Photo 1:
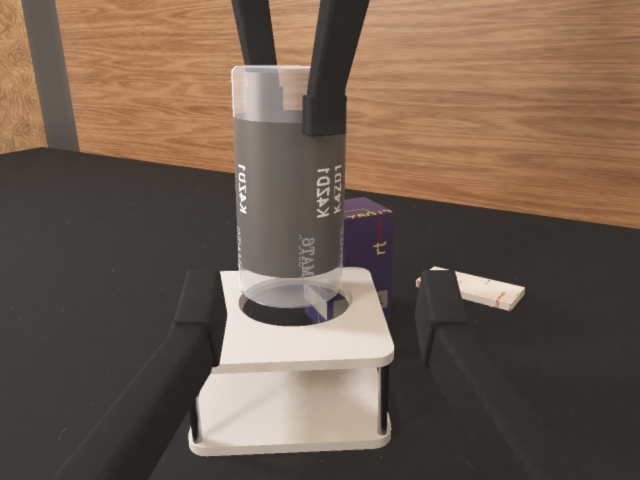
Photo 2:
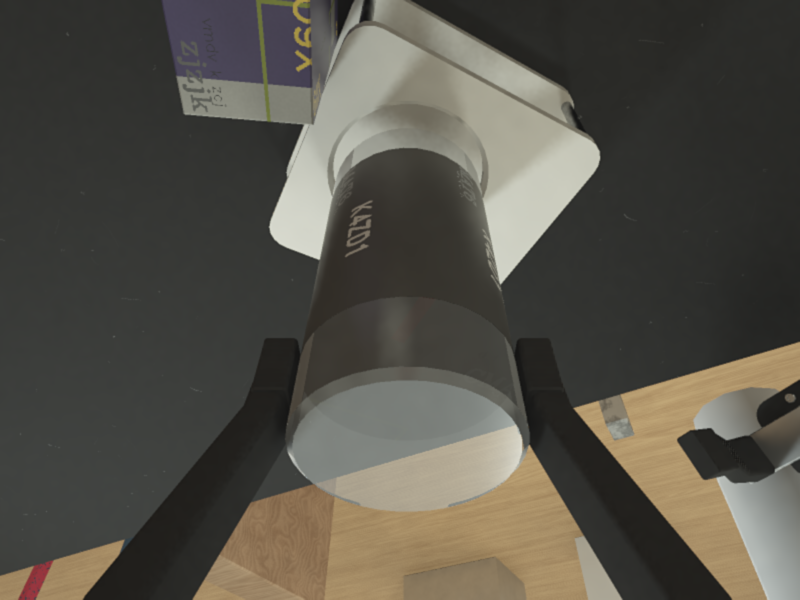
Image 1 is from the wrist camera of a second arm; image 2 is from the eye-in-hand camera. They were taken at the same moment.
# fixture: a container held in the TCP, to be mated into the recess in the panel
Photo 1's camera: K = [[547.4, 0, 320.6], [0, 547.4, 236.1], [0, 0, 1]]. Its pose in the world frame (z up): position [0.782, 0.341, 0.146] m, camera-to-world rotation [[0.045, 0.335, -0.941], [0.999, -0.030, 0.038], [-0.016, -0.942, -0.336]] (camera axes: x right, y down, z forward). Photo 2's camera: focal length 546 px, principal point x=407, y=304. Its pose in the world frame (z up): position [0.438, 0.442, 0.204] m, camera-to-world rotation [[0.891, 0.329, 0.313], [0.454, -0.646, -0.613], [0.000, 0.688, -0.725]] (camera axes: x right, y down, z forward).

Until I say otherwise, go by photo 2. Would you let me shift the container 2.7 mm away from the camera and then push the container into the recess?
No. That move goes the wrong way. Move the container 2.7 mm toward the camera. Then guide it straight in.
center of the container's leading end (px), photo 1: x=291, y=287
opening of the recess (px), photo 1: x=295, y=298
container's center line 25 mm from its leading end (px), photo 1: x=290, y=246
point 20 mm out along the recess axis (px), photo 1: x=294, y=267
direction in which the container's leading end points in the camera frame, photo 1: [-0.01, 0.95, 0.32]
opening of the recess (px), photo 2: x=408, y=179
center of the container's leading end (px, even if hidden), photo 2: x=407, y=195
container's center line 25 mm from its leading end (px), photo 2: x=407, y=230
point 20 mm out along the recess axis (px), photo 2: x=408, y=206
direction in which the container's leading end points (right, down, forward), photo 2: [0.00, -0.66, 0.75]
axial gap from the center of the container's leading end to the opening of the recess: 7.9 mm
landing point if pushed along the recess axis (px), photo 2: x=407, y=185
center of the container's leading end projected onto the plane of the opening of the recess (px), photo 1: x=291, y=299

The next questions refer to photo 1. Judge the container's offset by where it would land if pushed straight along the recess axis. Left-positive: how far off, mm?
2.5 mm

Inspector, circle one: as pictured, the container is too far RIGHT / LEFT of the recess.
Left

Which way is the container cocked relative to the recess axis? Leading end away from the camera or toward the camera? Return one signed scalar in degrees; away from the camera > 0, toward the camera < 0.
-1

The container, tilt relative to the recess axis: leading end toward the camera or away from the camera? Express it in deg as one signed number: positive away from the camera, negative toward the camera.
-1
